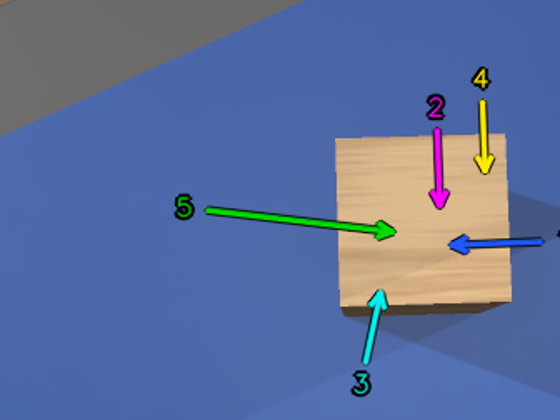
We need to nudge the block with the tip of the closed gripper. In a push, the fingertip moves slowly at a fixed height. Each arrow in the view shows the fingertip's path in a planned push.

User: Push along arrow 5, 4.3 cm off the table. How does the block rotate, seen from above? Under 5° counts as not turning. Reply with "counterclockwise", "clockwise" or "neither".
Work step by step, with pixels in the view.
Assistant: The push goes from (208, 210) to (391, 231).
In the view, it goes mostly right.
The center of mass is at (415, 235).
The push's line passes through the center of mass.
Pushing right, through the center of mass, slides it with almost no turn.
Answer: neither
